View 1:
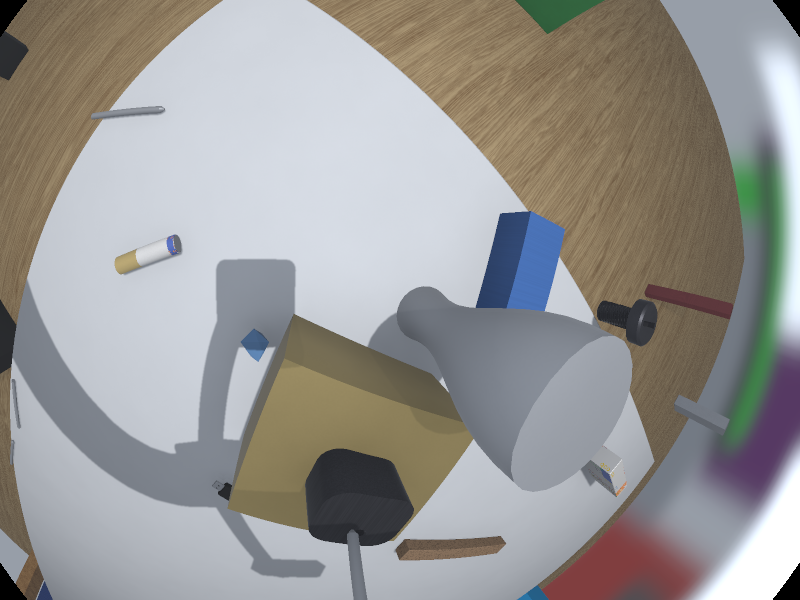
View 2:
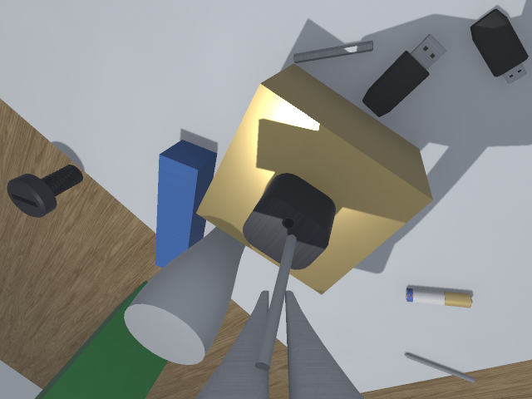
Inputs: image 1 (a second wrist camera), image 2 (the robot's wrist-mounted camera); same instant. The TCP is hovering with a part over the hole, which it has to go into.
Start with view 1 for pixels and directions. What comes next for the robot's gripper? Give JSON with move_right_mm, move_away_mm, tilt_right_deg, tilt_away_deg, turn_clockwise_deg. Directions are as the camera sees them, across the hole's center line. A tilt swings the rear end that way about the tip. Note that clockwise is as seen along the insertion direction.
{"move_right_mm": 2.1, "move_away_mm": 5.4, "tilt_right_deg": 6, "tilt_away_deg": 0, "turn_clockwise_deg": 0}
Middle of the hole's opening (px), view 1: (358, 533)
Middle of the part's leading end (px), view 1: (352, 529)
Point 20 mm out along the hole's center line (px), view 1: (369, 574)
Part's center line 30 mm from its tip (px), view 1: (360, 596)
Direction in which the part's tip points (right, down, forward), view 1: [-0.19, -0.21, 0.96]
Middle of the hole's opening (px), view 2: (288, 223)
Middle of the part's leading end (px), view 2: (292, 235)
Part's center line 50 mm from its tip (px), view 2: (270, 329)
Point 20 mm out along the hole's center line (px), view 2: (276, 251)
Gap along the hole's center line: 1.1 mm
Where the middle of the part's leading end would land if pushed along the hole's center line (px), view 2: (292, 233)
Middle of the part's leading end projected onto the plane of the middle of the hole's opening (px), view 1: (351, 527)
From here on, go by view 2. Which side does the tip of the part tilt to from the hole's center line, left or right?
Left
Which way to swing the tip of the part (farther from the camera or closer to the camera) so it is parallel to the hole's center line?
Closer
